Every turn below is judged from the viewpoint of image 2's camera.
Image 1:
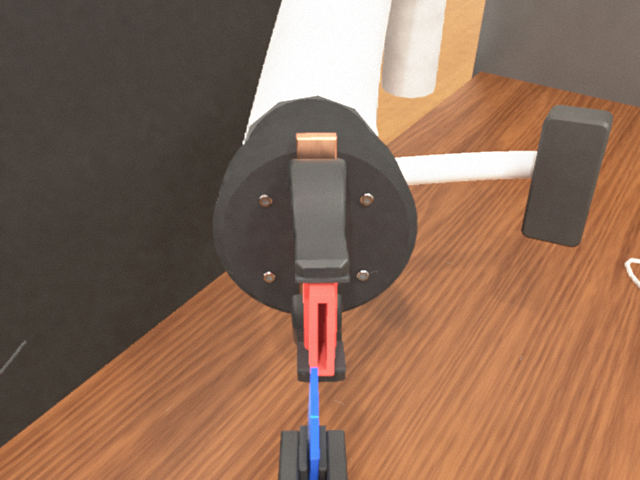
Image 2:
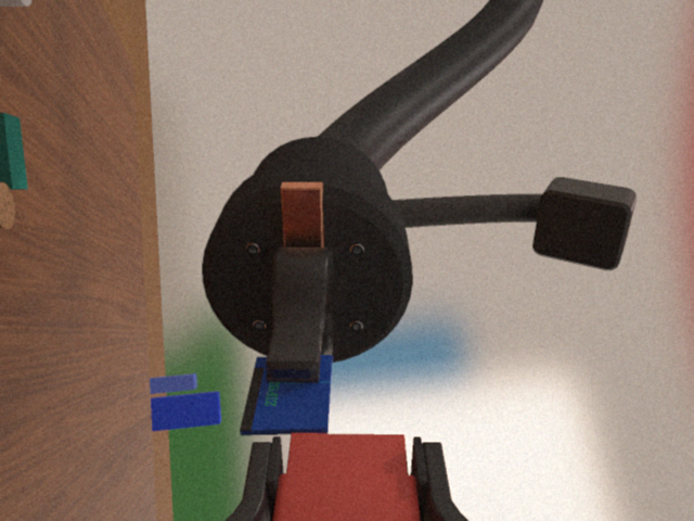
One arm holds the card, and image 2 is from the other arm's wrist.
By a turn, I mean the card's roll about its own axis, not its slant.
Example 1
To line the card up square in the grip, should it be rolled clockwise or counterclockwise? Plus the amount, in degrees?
clockwise, 3°
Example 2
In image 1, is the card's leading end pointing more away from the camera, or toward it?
away
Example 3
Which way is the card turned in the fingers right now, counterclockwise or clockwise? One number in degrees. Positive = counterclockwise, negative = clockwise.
3
